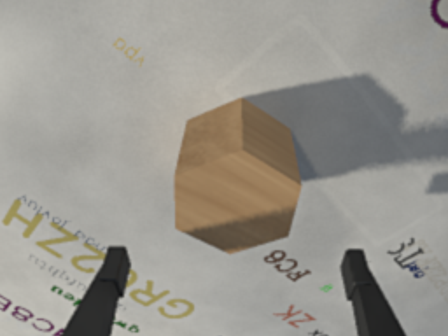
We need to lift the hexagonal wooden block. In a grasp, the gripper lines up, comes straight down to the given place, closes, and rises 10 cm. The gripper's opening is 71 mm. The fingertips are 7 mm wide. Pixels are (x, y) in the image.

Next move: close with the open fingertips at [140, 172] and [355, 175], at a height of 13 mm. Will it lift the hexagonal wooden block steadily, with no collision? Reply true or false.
true
